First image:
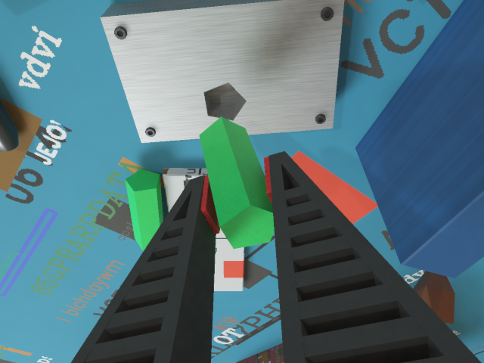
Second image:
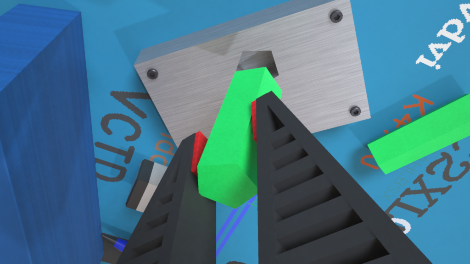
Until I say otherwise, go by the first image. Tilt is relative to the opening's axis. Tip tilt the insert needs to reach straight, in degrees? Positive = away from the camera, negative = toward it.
-3°
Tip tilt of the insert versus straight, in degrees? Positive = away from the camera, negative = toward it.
+3°
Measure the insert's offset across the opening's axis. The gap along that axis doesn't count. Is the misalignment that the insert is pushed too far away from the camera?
Yes
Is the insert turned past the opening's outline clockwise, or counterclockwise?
counterclockwise
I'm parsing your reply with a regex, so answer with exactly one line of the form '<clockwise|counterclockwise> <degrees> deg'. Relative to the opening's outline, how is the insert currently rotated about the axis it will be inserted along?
counterclockwise 15 deg
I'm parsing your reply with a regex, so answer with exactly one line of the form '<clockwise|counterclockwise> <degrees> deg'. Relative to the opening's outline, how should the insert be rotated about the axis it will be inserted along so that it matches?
clockwise 15 deg
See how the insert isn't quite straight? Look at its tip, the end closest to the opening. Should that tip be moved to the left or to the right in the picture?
Right
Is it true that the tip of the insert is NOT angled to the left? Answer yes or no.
no
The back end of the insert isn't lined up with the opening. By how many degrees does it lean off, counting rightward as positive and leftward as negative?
+11°
